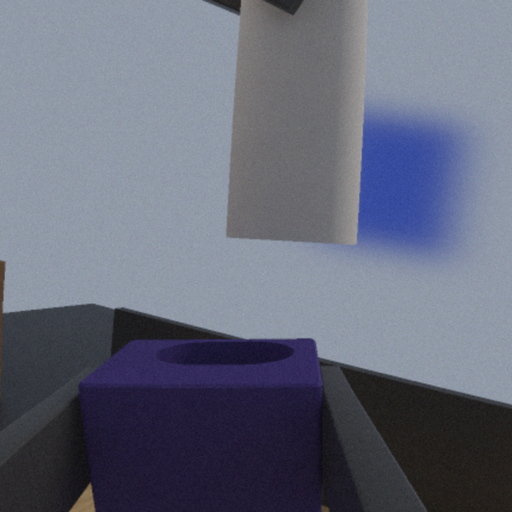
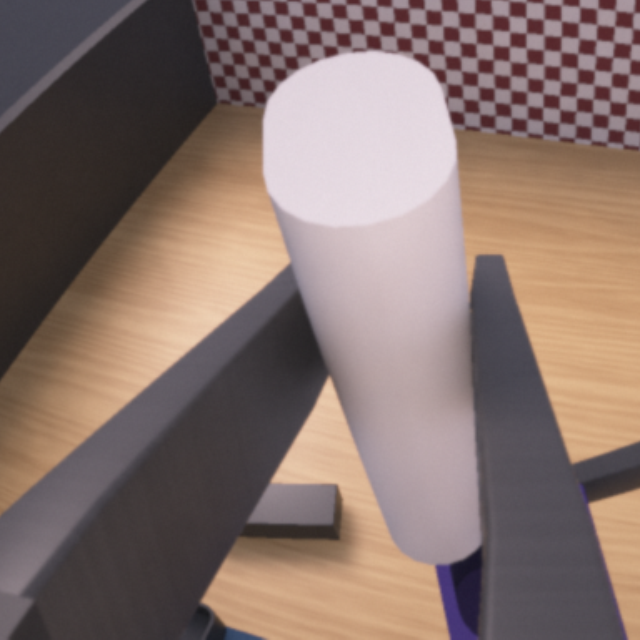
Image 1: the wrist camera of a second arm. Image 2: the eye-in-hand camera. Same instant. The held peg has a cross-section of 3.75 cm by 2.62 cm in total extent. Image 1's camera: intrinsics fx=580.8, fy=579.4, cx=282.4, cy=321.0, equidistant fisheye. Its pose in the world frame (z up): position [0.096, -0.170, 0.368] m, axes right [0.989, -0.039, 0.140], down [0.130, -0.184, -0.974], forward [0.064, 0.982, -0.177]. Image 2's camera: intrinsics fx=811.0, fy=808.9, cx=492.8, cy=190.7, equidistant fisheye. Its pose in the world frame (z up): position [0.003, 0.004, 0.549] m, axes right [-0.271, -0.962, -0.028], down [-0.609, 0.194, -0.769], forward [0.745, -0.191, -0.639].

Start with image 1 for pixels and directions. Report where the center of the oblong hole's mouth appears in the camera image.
(224, 352)
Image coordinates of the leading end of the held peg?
(291, 240)
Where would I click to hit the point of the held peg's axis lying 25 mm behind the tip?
(296, 154)
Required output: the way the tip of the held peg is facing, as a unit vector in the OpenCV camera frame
[-0.06, 0.99, 0.15]
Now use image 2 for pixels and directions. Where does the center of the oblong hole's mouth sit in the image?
(500, 581)
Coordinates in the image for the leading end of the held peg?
(434, 498)
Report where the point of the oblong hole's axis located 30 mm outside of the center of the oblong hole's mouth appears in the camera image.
(503, 552)
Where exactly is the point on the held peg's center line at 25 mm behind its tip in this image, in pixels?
(424, 456)
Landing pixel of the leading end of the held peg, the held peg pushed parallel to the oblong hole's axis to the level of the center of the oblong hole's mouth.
(439, 531)
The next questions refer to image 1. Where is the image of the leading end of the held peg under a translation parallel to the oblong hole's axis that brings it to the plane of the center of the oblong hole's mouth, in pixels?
(292, 340)
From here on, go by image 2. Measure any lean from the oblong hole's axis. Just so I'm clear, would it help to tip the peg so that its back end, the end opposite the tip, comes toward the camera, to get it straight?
Yes
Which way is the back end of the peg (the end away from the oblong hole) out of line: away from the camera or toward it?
Away from the camera
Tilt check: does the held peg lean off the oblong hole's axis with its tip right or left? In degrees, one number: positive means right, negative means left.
2
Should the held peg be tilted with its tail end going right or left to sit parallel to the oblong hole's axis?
Right
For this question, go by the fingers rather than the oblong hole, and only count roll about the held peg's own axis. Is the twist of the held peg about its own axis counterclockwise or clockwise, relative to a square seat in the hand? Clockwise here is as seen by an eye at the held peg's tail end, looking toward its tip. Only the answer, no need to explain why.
Counterclockwise
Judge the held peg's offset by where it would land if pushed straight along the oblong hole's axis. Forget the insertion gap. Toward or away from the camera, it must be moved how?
Toward the camera
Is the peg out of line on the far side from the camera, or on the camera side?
On the far side from the camera, 15.8 mm.
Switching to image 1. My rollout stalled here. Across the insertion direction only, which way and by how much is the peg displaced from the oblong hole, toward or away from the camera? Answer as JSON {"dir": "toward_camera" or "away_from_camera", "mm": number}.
{"dir": "away_from_camera", "mm": 12.8}
